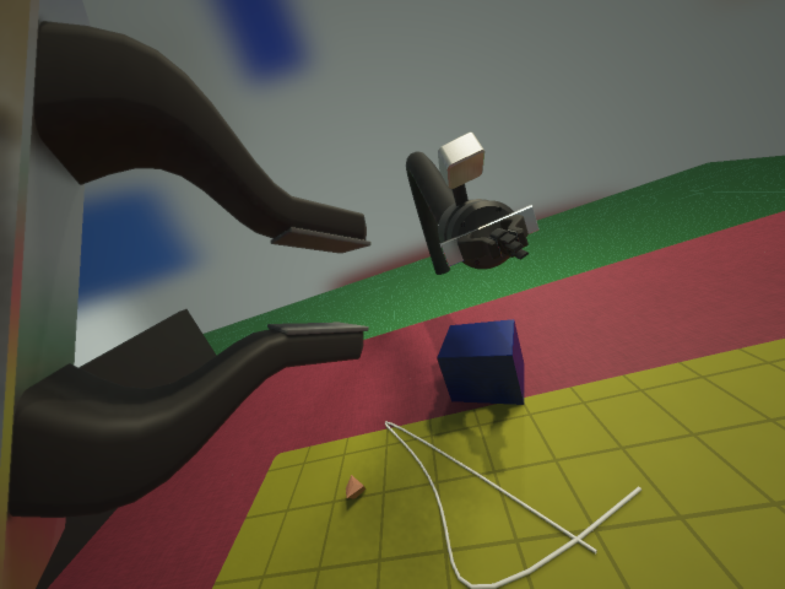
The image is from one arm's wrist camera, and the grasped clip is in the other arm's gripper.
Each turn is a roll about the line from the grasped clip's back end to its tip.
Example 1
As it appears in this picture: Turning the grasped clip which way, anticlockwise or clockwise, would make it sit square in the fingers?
clockwise

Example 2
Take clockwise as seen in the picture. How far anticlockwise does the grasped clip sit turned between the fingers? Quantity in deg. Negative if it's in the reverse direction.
18

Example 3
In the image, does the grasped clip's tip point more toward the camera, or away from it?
toward

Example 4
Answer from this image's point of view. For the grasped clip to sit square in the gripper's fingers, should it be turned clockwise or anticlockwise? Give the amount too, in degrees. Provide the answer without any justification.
18° clockwise

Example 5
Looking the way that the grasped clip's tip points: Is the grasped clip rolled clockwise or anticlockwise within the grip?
clockwise
